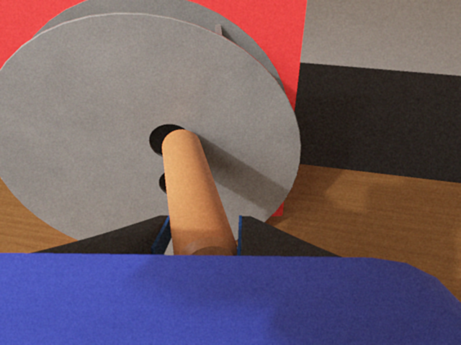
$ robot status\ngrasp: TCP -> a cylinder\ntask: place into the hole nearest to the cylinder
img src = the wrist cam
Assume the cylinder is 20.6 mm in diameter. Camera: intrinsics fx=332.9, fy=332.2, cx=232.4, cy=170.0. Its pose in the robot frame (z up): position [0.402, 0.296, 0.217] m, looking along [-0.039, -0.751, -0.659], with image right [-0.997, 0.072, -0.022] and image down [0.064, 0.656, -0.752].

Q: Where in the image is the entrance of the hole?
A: [171, 142]
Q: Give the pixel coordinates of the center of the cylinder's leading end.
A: [181, 145]
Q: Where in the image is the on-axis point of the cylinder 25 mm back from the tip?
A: [186, 167]
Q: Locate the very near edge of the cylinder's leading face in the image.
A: [182, 131]
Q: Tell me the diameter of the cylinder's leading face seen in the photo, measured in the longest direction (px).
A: 31
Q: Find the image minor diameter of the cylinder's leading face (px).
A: 28
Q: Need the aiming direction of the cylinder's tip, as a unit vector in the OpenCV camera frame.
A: [-0.23, -0.47, 0.85]
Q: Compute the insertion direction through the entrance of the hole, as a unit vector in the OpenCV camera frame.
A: [-0.07, -0.66, 0.75]
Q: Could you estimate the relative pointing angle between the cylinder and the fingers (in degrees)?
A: 20
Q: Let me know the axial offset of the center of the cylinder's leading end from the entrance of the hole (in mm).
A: 3.8
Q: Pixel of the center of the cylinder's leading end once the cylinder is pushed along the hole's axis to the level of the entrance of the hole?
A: [181, 141]
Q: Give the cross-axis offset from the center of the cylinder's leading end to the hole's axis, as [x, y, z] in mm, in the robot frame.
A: [5.8, 0.0, 0.3]
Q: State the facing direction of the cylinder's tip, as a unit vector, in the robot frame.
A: [0.16, -0.97, -0.20]
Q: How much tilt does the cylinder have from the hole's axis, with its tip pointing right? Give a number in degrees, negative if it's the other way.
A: -7
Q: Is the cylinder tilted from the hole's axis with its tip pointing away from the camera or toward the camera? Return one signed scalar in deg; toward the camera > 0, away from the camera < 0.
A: -13
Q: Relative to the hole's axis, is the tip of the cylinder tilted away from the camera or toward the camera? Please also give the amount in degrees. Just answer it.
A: 13° away
